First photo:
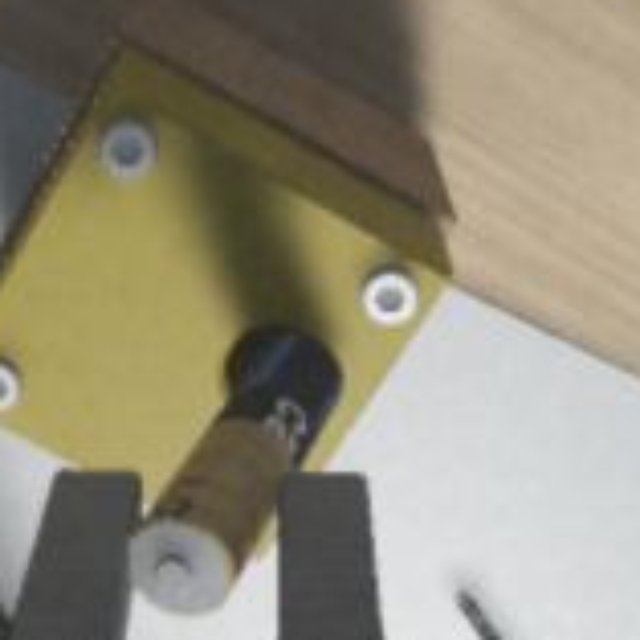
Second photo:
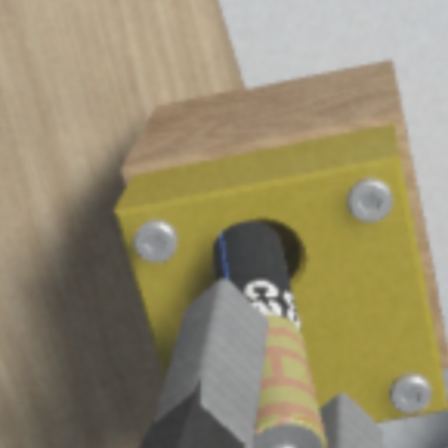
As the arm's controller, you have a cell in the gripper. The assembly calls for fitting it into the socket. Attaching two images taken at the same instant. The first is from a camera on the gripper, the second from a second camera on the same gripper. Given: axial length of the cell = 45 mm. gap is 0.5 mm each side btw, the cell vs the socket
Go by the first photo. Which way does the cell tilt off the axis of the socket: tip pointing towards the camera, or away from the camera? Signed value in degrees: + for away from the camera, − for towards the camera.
0

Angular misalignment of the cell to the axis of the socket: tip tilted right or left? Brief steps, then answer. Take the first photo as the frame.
Tip at (300, 375)
30 mm back along its center line: (223, 497)
If it were straight, that would be at (302, 504)
The difference has a component of 79.4 px left
At about 10.3 px/mm, that's 79.4 / 10.3 = 7.7 mm
Its rear end leans asin(7.7 / 30) = 15° that way, so its tip points right
Answer: Right

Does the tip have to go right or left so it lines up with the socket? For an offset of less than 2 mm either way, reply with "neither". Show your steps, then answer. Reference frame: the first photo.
Tip at (300, 375), socket at (273, 373)
Gap along the axis ≈ 1.4 mm
Pushed straight in, it lands at (300, 370)
Its miss has a component of 27.3 px right
Scale that way ≈ 8.65 px/mm
Offset = 27.3 / 8.65 = 3.2 mm
Answer: Left

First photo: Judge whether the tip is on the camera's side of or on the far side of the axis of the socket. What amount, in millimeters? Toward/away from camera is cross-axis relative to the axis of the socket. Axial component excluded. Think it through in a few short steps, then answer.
The first photo: tip at (300, 375), socket at (273, 373)
The second photo: tip at (246, 249), socket at (263, 258)
Let g be the gap along the axis, d the offset away from the first photo's camera, and s the offset to the right in the first photo
s ≈ 3.2 mm
In the first photo it looks 0.2 mm out along the axis: 0.41 g + 0.91 d - 0.02 s = 0.2
In the second photo it looks -1.0 mm out along the axis: 0.41 g - 0.72 d - 0.56 s = -1.0
Solving: g = 1.4 mm, d = -0.3 mm
Answer: 0.3 mm to the camera's side

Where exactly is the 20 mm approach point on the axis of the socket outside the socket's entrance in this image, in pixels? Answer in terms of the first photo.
(271, 453)

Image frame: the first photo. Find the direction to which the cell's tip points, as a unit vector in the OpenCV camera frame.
[0.27, -0.31, 0.91]

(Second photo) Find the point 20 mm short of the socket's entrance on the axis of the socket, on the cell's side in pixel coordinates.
(254, 317)

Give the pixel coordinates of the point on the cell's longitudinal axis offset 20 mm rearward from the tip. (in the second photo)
(261, 330)

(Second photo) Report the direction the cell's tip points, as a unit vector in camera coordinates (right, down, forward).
[-0.16, -0.50, 0.85]

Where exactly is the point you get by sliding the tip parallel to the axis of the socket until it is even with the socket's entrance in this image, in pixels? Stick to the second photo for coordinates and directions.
(247, 245)

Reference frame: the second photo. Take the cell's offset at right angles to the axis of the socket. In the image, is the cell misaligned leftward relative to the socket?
Yes
